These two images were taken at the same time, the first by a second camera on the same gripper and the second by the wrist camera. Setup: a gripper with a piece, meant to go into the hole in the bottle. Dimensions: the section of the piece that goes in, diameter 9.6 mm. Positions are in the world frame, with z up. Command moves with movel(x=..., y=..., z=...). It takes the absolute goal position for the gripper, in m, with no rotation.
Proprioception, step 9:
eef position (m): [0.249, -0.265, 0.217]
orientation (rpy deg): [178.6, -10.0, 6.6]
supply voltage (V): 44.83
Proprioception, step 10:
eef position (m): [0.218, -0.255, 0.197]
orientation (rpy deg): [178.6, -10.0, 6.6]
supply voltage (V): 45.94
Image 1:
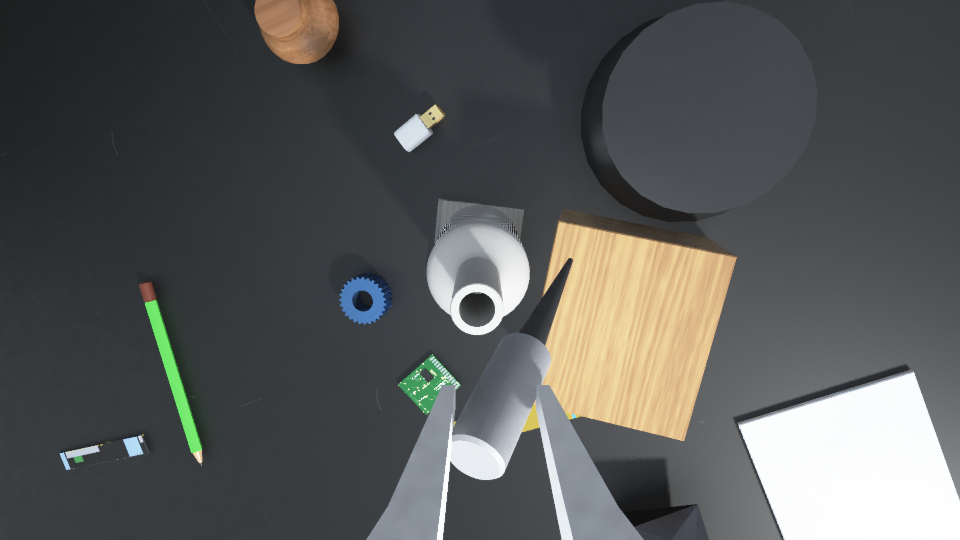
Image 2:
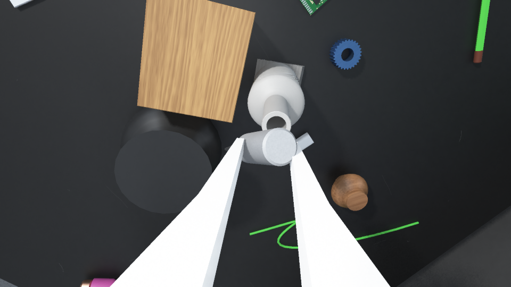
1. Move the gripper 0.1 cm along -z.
movel(x=0.218, y=-0.255, z=0.196)
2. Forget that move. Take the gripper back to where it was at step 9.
movel(x=0.249, y=-0.265, z=0.217)
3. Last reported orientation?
[178.6, -10.0, 6.6]
